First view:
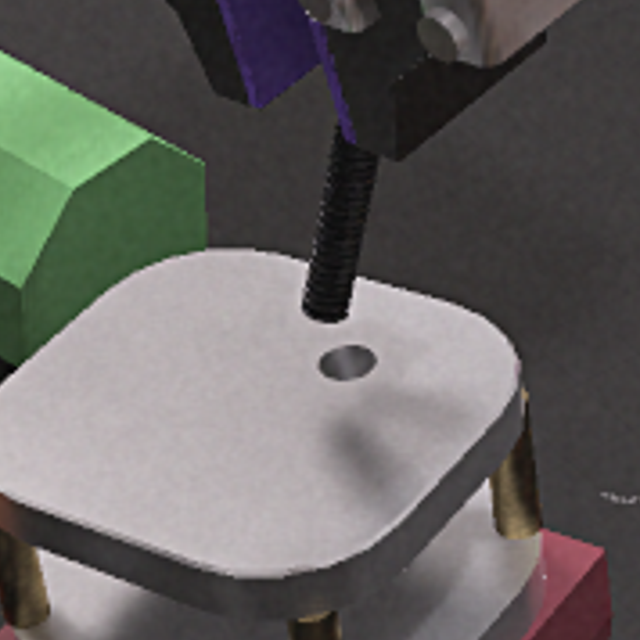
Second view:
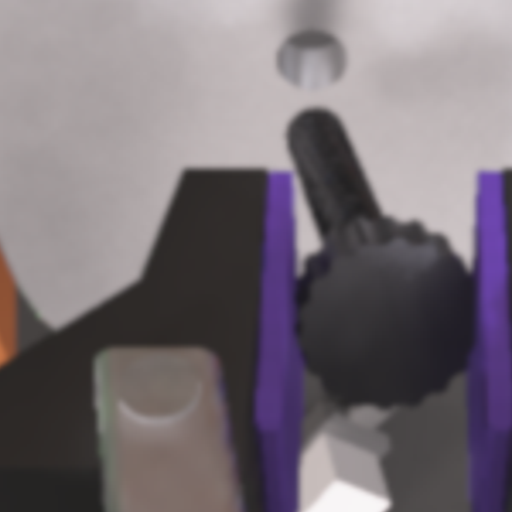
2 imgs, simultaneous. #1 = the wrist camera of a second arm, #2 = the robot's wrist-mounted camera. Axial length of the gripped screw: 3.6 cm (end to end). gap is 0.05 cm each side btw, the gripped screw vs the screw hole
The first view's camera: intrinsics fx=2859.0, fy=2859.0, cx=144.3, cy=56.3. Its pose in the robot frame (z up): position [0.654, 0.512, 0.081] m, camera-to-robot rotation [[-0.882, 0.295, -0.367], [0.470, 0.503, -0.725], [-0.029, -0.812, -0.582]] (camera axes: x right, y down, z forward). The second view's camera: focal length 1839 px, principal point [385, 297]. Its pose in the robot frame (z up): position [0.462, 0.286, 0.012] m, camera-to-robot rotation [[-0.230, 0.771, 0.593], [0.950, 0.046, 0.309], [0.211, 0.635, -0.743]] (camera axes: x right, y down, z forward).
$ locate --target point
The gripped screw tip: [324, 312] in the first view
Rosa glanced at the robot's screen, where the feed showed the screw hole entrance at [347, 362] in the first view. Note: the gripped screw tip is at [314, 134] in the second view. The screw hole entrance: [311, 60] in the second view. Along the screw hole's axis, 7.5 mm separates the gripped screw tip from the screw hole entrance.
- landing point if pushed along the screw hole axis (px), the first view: [333, 372]
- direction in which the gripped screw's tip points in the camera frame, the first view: [-0.15, 0.91, 0.40]

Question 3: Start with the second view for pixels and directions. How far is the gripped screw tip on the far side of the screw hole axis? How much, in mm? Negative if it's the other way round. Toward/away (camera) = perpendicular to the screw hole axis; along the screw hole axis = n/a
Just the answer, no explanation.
2.0
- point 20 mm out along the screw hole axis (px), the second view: [316, 215]
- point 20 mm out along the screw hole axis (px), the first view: [321, 199]

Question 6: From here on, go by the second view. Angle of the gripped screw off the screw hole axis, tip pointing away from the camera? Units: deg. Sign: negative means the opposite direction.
17

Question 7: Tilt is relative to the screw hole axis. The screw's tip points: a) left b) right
a

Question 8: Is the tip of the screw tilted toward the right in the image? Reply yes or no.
no
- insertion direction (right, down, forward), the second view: [-0.05, -0.67, 0.74]
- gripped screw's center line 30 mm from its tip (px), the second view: [375, 286]

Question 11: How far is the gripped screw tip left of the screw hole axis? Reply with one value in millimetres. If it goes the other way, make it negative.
0.0
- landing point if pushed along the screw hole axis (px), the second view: [312, 79]
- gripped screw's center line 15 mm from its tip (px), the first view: [350, 179]

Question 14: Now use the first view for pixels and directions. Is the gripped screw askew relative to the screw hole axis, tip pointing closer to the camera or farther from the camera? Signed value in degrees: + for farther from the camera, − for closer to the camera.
-6

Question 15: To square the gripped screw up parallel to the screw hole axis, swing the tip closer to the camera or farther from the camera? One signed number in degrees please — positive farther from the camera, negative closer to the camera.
6
